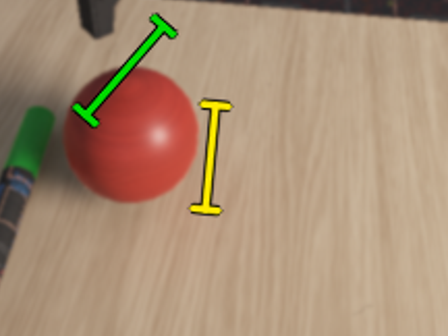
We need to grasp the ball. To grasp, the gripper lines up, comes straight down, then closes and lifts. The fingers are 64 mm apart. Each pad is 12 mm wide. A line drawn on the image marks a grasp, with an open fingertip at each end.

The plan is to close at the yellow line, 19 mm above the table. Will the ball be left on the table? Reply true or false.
true
